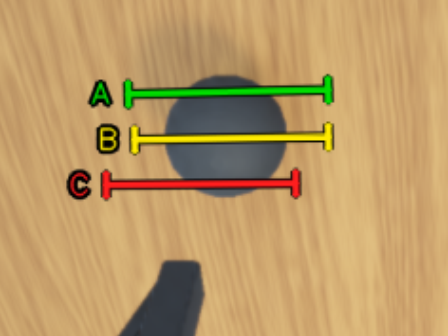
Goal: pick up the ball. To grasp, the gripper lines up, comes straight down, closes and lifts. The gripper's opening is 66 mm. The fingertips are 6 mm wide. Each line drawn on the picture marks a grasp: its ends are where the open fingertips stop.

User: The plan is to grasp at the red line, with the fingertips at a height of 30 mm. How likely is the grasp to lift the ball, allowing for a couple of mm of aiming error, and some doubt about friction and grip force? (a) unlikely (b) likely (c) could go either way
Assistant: a
